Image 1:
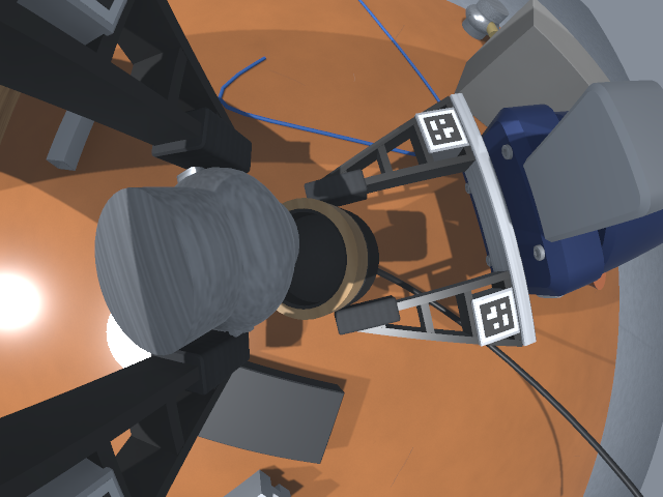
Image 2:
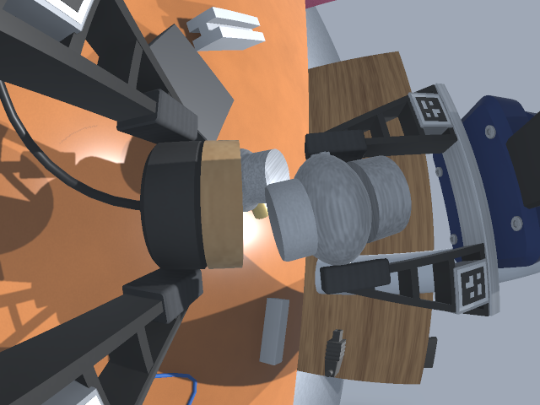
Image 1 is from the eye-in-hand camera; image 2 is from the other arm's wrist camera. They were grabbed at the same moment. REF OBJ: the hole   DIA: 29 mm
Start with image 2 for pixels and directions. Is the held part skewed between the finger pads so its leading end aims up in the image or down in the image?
down
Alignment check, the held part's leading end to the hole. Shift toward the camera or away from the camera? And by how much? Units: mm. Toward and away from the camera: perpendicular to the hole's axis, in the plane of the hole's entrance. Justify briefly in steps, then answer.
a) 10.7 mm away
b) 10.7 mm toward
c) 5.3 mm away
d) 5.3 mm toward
Image 2: leading end at [274, 224], hole at [238, 203]
Image 1: leading end at [259, 239], hole at [299, 259]
Let g be the gap along the axis, d the offset away from image 2's camera, and s the offset downward in image 2
s ≈ 6.6 mm
In image 2 it looks 11.2 mm out along the axis: 1.0 g - 0.05 d = 11.2
In image 1 it looks 11.2 mm out along the axis: 0.5 g + 0.85 d + 0.14 s = 11.2
Solving: g = 11.5 mm, d = 5.3 mm
Answer: d
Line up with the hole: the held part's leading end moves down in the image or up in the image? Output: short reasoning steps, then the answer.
Leading end at [274, 224], hole at [238, 203]
Gap along the axis ≈ 11.4 mm
Pushed straight in, it lands at [238, 225]
Its miss has a component of 21.6 px down in the image
Scale that way ≈ 3.26 px/mm
Offset = 21.6 / 3.26 = 6.6 mm
Answer: up
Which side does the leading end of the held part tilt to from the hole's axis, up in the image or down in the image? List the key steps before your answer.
Leading end at [274, 224]
30 mm back along its center line: [356, 202]
If it were straight, that would be at [355, 219]
The difference has a component of 16.6 px up in the image
At about 2.82 px/mm, that's 16.6 / 2.82 = 5.9 mm
Its rear end leans asin(5.9 / 30) = 11° that way, so its leading end points down in the image
Answer: down
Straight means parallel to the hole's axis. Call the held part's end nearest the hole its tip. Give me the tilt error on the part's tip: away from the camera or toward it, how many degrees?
Away from the camera, 4°
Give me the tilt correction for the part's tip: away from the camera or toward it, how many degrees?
Toward the camera, 4°
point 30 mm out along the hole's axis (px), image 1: [231, 260]
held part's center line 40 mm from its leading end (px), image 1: [147, 271]
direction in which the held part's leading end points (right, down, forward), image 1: [0.30, -0.16, 0.94]
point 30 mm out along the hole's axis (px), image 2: [332, 201]
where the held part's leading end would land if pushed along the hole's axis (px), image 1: [281, 241]
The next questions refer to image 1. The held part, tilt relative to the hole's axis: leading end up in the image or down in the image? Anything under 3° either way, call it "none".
up
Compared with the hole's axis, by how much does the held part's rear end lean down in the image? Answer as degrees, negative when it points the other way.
10
